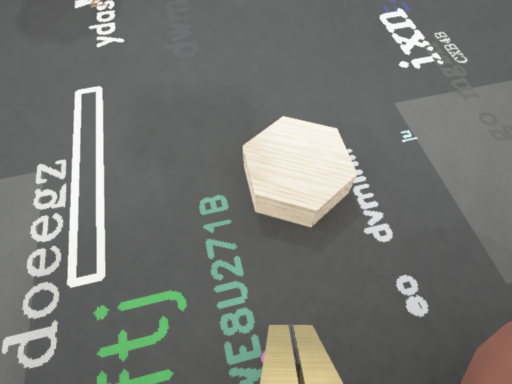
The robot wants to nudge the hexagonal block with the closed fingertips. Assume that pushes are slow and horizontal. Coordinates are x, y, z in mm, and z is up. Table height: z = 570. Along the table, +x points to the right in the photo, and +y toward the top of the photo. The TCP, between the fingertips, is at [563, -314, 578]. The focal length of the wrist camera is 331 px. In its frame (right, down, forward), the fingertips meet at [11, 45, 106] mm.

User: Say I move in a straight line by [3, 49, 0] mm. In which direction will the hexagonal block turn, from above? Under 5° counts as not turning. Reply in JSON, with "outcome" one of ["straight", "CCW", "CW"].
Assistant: {"outcome": "straight"}

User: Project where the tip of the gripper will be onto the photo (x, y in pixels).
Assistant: [290, 198]
